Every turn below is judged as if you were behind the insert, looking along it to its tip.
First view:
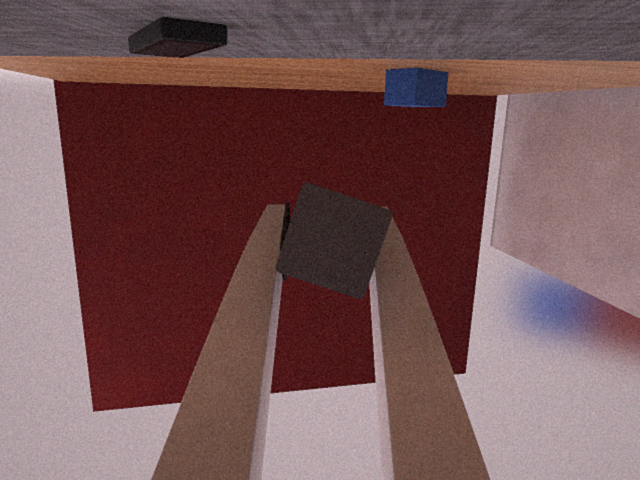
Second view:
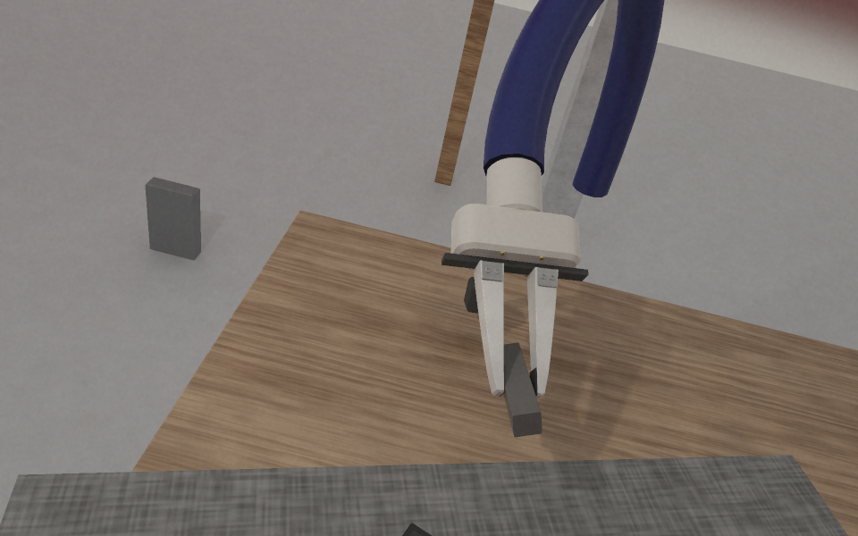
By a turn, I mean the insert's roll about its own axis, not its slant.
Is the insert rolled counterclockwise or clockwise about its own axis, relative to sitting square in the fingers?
clockwise
